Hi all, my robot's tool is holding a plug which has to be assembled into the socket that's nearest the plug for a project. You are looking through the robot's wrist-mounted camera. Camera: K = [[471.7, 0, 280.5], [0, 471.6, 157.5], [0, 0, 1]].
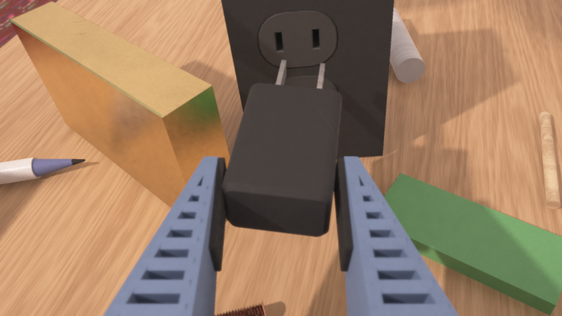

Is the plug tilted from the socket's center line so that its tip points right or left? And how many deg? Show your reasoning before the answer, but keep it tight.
Tip at (303, 68)
50 mm back along its center line: (280, 186)
If it were straight, that would be at (307, 179)
The difference has a component of 27.0 px left
At about 3.88 px/mm, that's 27.0 / 3.88 = 7.0 mm
Its tail end leans asin(7.0 / 50) = 8° that way, so its tip points right
Answer: Right, 8 degrees
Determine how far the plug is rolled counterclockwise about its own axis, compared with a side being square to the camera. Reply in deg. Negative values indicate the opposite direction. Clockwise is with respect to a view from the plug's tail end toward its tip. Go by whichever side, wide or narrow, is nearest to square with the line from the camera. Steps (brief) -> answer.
Across its tip, its midline runs from (281, 66) to (324, 70)
Square to the camera, that would run from (282, 64) to (324, 72)
So it's rolled about 7° counterclockwise
Answer: +7
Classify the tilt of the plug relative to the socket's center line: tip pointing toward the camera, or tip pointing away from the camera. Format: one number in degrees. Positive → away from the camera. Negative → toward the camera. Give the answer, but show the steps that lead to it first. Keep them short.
Tip at (303, 68)
50 mm back along its center line: (280, 186)
If it were straight, that would be at (307, 179)
The difference has a component of 8.1 px away from the camera
At about 2.63 px/mm, that's 8.1 / 2.63 = 3.1 mm
Its tail end leans asin(3.1 / 50) = 4° that way, so its tip points toward the camera
Answer: -4
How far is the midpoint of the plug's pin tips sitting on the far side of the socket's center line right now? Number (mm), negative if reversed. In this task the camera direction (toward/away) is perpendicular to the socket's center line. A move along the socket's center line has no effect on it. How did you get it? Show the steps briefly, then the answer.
Tip at (303, 68), socket at (297, 40)
Gap along the axis ≈ 12.0 mm
Pushed straight in, it lands at (302, 49)
Its miss has a component of 8.8 px away from the camera
Scale that way ≈ 2.55 px/mm
Offset = 8.8 / 2.55 = 3.5 mm
Answer: +3.5
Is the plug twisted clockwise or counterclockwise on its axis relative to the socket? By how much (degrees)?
Clockwise, 6 degrees
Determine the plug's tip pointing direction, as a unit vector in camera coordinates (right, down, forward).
[0.15, -0.74, 0.66]
